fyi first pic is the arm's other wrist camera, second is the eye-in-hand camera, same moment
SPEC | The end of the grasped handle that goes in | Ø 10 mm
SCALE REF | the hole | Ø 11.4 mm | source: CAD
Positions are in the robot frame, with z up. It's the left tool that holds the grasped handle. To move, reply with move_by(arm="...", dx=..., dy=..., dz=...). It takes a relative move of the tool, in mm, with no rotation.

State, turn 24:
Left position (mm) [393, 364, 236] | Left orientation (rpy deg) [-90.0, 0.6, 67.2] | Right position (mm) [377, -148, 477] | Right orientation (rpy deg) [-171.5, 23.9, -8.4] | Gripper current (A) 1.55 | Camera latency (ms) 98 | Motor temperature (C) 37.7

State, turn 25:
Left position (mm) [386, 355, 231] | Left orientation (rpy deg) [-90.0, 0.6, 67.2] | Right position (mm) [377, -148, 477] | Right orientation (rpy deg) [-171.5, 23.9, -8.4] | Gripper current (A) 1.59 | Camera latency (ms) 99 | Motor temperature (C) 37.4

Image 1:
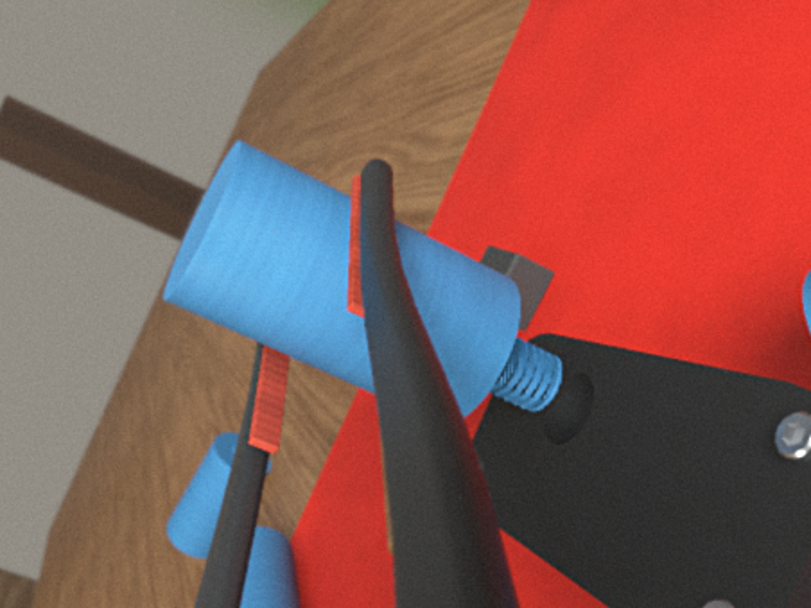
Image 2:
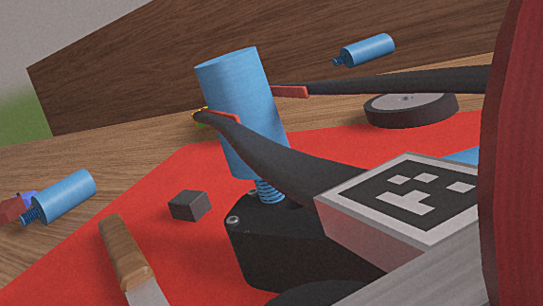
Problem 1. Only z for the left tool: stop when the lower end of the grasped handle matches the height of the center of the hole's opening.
move_by(arm="left", dx=0, dy=0, dz=0)
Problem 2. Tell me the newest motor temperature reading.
37.4 C
